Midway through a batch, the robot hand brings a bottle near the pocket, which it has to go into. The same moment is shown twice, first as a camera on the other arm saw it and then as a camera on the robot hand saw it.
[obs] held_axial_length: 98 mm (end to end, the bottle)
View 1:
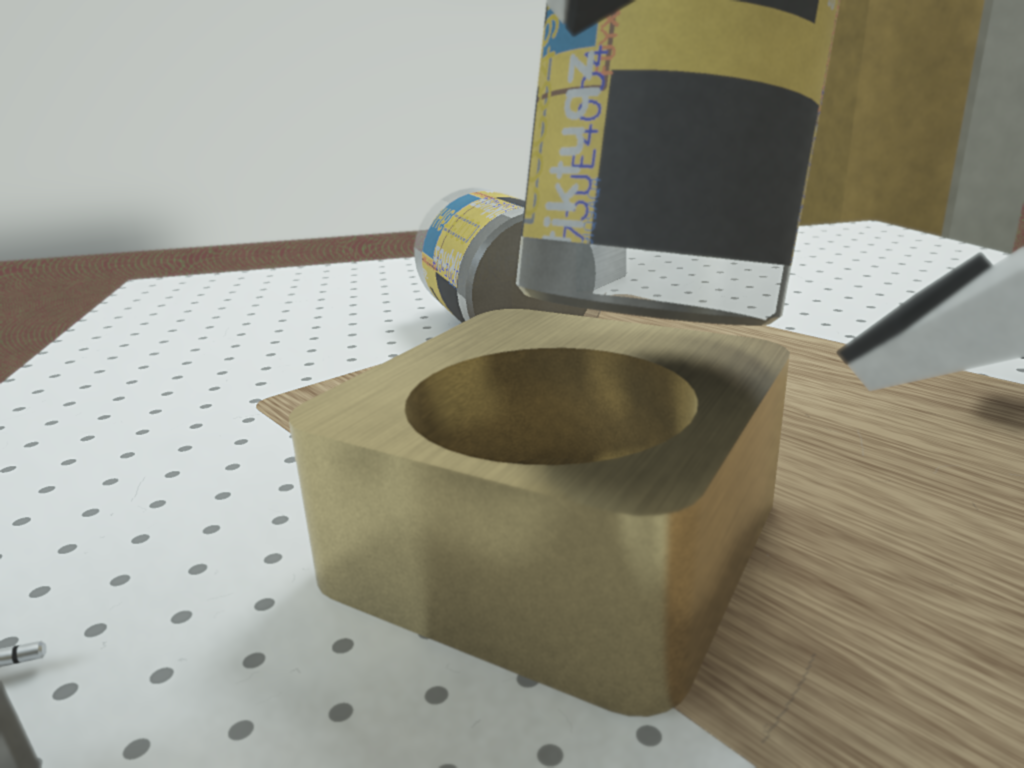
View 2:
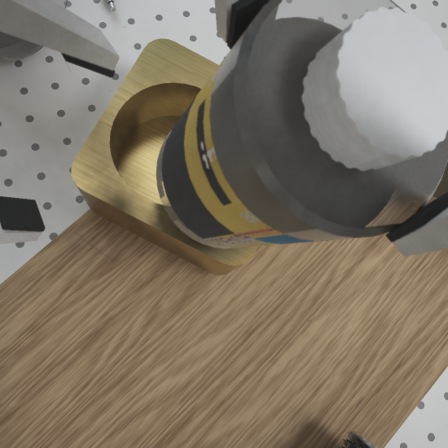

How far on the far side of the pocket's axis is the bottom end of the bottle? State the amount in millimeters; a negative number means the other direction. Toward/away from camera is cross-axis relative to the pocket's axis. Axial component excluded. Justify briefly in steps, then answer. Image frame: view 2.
View 2: bottom at (223, 179), pocket at (177, 142)
View 1: bottom at (644, 306), pocket at (549, 395)
Let g be the gap along the axis, d the offset away from view 2's camera, and s the offset to the right in view 2
s ≈ 25.1 mm
In view 2 it looks -12.2 mm out along the axis: 0.43 g + 0.89 d - 0.14 s = -12.2
In view 1 it looks 20.6 mm out along the axis: 0.92 g + 0.11 d + 0.38 s = 20.6
Solving: g = 14.0 mm, d = -16.5 mm
So: -16.5

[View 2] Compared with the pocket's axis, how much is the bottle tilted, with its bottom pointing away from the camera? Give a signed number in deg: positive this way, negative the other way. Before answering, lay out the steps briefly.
Bottom at (223, 179)
50 mm back along its center line: (280, 148)
If it were straight, that would be at (251, 124)
The difference has a component of 11.3 px toward the camera
At about 2.88 px/mm, that's 11.3 / 2.88 = 3.9 mm
Its rear end leans asin(3.9 / 50) = 4° that way, so its bottom points away from the camera
So: 4
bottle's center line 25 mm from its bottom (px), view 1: (659, 197)
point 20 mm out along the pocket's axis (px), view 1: (547, 308)
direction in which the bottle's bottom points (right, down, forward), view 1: [-0.11, 0.97, 0.20]
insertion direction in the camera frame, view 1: [0.04, 0.92, 0.38]
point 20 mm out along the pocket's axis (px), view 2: (179, 122)
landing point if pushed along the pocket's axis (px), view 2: (218, 189)
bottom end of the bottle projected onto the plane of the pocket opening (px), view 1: (642, 362)

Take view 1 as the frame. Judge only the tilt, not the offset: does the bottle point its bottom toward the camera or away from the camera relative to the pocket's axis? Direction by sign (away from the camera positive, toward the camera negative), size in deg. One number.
-12

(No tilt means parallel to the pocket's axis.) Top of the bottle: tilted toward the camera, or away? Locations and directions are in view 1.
Away
